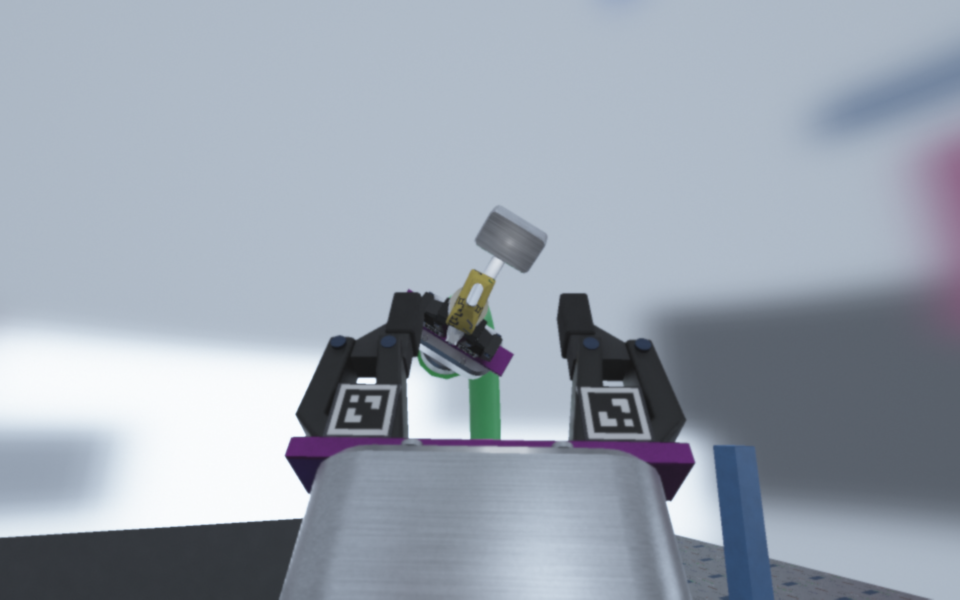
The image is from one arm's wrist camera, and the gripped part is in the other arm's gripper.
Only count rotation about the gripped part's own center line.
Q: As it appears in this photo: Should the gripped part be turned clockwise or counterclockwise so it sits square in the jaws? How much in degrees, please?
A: 7° clockwise

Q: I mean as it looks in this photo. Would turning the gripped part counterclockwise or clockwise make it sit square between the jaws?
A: Clockwise

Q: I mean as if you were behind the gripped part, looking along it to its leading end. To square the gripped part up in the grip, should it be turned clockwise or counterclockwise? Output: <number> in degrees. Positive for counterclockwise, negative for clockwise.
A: 7
